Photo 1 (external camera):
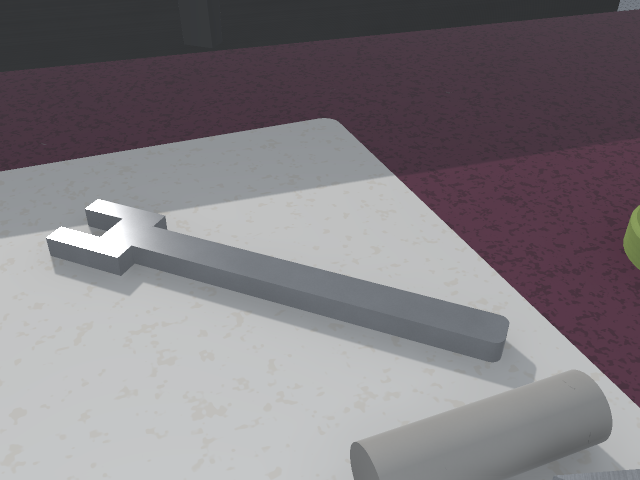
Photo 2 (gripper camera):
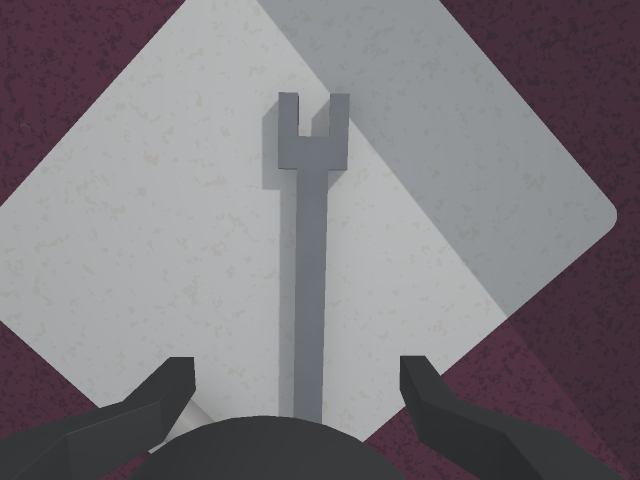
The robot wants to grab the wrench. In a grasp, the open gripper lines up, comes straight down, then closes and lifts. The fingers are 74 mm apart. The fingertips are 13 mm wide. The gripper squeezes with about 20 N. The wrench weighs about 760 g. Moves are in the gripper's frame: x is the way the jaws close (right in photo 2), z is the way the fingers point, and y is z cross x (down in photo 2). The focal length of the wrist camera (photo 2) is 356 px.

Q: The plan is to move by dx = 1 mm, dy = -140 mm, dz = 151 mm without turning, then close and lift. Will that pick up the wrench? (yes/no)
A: no
